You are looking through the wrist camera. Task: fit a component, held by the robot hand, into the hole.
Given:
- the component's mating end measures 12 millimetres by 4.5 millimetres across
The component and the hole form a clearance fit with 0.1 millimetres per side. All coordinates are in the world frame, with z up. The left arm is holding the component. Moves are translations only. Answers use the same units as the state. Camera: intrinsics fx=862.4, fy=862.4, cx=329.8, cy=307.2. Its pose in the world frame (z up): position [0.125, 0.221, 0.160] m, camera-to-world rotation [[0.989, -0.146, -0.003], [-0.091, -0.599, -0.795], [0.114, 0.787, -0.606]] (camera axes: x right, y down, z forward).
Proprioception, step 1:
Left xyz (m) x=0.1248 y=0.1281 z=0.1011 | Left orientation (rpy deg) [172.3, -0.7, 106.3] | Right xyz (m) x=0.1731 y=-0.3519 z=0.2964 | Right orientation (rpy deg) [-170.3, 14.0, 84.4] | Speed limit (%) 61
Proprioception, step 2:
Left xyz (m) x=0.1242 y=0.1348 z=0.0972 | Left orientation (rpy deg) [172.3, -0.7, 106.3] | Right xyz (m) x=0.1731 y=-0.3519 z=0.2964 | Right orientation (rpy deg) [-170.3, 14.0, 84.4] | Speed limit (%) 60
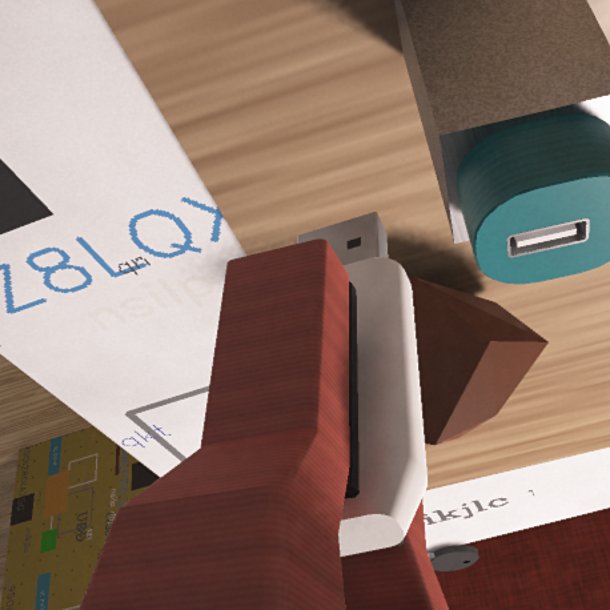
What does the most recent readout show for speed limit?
60%

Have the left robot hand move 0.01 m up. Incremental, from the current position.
x=0.0000 y=0.0000 z=0.0100

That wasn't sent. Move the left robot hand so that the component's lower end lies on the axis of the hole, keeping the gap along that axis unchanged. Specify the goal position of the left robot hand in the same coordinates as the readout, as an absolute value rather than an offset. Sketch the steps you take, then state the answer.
Now at x=0.1242 y=0.1348 z=0.0972
Move by x=0.0331 y=-0.0160 z=0.0000
x: 0.1242 + 0.0331 = 0.1573
y: 0.1348 - 0.0160 = 0.1188
z: 0.0972 + 0.0000 = 0.0972
Answer: x=0.1573 y=0.1188 z=0.0972
